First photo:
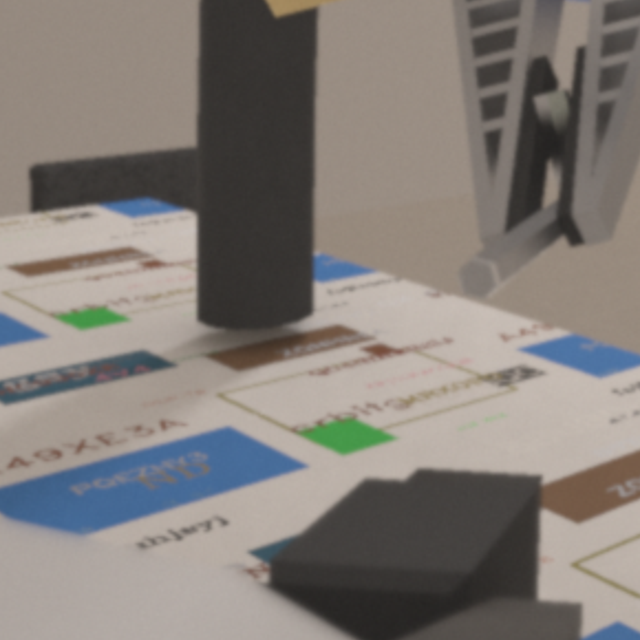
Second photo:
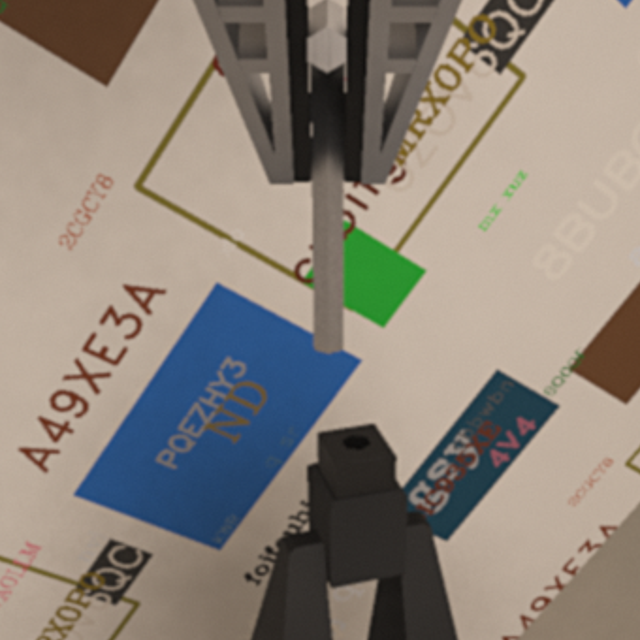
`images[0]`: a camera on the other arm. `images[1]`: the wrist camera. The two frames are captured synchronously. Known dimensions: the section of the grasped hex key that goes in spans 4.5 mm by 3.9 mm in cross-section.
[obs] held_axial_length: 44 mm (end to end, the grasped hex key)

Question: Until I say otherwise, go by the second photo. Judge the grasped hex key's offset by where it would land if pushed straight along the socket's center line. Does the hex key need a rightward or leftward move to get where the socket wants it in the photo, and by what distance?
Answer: Rightward, 4.0 mm

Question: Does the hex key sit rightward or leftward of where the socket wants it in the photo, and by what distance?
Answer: Leftward, 4.0 mm

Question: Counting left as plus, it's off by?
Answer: 4.0 mm

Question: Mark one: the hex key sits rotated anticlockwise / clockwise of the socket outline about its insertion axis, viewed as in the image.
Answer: clockwise

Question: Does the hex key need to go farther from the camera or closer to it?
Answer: Farther from the camera, by 17.0 mm.

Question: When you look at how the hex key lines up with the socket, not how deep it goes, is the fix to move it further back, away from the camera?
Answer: Yes

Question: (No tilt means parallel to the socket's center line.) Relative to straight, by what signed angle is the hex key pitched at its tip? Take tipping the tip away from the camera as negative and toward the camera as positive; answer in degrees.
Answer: -2°
